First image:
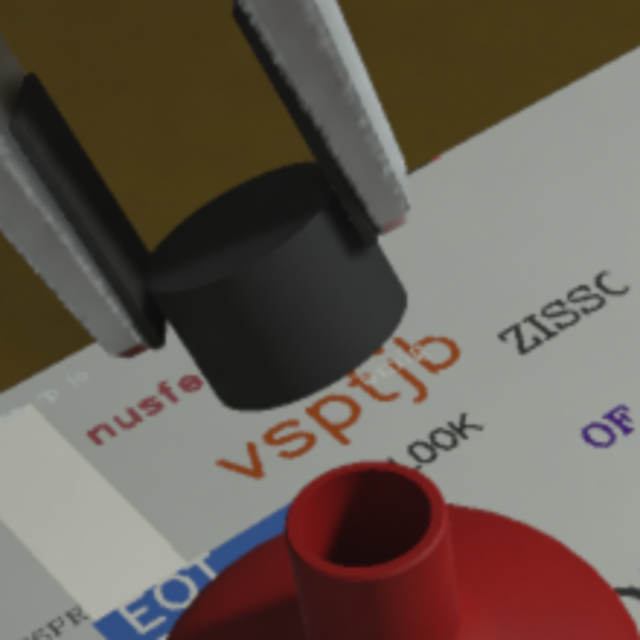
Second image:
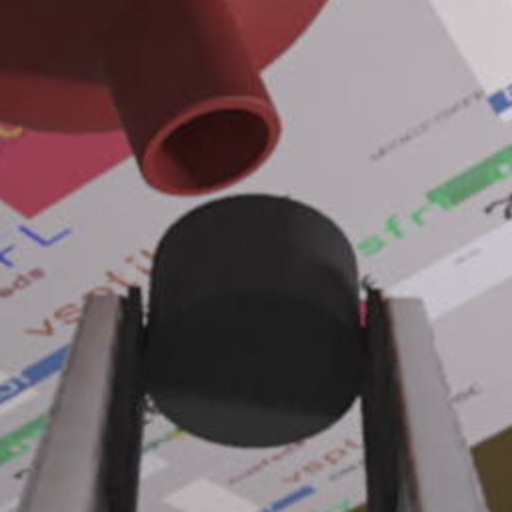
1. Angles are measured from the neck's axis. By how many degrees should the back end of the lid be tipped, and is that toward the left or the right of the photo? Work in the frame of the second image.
15°, toward the right.
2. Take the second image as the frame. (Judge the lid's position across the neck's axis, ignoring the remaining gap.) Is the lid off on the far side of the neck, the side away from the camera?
No
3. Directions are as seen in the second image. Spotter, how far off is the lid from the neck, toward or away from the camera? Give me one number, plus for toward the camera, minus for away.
+5.7 mm
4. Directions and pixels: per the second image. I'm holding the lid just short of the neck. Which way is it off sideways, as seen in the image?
Left.
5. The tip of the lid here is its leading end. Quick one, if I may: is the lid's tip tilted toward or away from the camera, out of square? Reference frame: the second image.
Away
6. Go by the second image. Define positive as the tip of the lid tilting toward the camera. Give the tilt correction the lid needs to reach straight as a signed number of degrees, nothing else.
21
